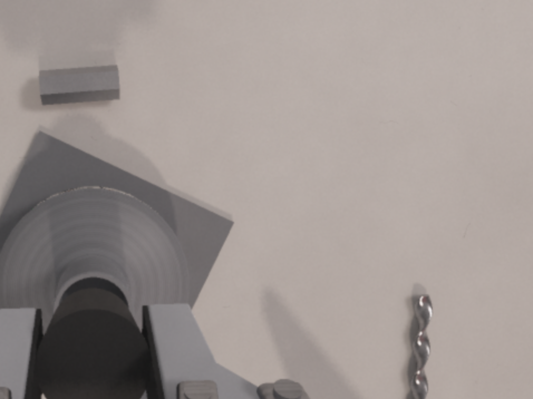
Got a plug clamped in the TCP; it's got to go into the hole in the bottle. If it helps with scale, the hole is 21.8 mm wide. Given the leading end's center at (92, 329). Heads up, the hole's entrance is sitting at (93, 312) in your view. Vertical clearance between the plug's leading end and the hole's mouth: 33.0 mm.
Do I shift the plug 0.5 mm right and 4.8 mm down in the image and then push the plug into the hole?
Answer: Yes. It's already straight, so go ahead.
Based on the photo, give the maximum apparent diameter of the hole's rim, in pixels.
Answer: 72
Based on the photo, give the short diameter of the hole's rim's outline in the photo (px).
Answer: 70
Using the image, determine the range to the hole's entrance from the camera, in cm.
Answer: 16.6 cm
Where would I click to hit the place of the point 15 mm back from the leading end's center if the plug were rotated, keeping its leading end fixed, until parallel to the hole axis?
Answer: (93, 350)
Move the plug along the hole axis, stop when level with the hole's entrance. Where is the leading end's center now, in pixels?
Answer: (91, 296)
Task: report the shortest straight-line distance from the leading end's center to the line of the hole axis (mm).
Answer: 4.9
